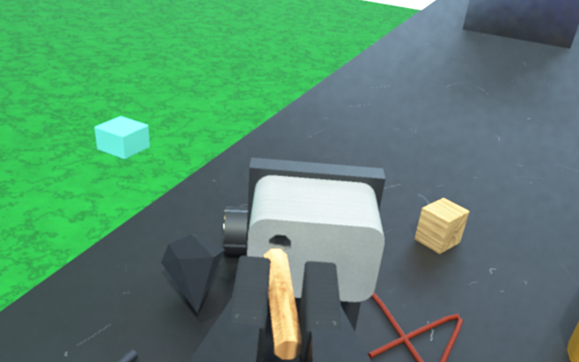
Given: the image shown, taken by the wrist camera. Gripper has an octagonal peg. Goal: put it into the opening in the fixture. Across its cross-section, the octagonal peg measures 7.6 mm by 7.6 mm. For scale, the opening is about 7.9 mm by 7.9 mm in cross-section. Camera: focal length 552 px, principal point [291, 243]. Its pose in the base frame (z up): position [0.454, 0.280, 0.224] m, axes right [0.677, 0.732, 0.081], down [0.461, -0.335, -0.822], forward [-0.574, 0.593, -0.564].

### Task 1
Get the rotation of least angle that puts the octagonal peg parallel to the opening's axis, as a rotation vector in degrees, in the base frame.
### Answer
[0, 0, -8]
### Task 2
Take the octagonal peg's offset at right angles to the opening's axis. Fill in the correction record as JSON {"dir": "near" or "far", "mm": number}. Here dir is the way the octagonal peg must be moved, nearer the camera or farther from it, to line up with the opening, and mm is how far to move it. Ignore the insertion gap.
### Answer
{"dir": "far", "mm": 1.6}
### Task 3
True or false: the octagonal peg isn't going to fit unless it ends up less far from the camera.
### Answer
False
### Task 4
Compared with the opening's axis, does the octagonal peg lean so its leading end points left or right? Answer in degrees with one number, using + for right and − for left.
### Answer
-7.6
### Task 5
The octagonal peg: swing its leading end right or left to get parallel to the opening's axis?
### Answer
Right
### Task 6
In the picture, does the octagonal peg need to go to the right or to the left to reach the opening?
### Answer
It needs to go to the right.
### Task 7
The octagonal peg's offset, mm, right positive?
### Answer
-1.4 mm
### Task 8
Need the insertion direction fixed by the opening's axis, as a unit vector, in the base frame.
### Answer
[-0.72, 0.69, 0.00]
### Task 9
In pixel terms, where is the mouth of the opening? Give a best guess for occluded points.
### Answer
[279, 244]
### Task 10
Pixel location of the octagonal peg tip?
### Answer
[274, 258]
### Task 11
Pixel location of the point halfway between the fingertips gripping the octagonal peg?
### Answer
[285, 287]
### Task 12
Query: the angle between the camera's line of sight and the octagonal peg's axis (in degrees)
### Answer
36.6
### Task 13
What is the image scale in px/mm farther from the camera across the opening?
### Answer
2.3
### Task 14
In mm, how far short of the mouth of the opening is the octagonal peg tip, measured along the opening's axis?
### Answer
10.7 mm
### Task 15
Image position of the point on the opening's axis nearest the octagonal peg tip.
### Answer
[278, 262]
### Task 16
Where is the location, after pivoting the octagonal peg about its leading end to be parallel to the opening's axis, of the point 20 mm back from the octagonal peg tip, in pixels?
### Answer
[271, 296]
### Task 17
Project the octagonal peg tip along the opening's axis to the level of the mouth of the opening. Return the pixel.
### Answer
[276, 240]
